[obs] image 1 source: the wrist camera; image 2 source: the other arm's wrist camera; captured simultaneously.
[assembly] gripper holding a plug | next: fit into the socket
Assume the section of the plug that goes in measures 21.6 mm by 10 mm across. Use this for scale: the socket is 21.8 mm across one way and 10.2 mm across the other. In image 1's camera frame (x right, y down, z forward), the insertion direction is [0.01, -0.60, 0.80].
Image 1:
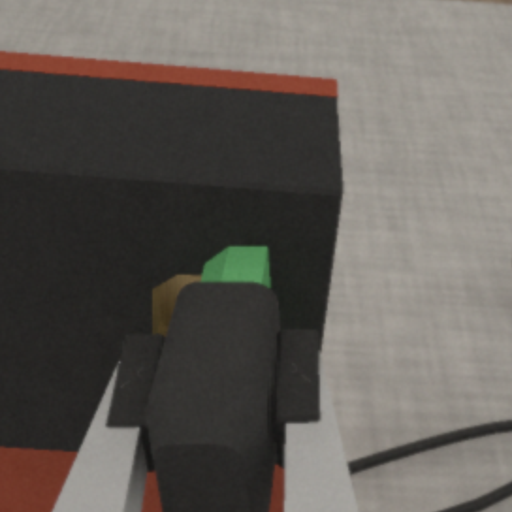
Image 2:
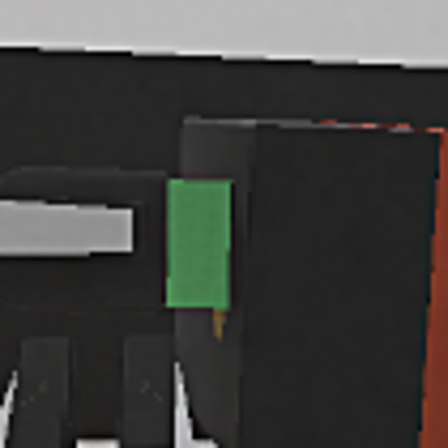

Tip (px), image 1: (240, 301)
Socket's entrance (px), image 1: (183, 328)
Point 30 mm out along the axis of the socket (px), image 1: (164, 462)
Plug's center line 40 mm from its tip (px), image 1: (205, 488)
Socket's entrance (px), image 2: (219, 277)
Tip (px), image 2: (227, 246)
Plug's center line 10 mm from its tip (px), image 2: (170, 244)
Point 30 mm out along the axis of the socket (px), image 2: (54, 274)
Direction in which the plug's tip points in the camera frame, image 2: [1.00, 0.03, 0.09]
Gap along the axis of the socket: 1 mm
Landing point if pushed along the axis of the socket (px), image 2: (230, 246)
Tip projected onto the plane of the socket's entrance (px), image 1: (240, 299)

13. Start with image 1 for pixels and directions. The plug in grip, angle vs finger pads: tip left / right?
Right

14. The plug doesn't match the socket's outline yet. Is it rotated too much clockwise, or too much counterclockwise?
It's rotated too much counterclockwise.

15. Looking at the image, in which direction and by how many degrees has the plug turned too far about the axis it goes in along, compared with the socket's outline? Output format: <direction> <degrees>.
counterclockwise 7

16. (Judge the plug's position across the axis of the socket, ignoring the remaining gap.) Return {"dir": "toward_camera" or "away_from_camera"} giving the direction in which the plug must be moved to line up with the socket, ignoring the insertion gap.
{"dir": "away_from_camera"}

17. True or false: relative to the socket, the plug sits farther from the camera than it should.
False

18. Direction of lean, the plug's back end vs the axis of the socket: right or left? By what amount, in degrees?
Left, 4°

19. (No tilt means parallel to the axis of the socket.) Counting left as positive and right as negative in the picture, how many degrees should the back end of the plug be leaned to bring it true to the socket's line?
-4°

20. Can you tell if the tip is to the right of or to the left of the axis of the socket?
Right
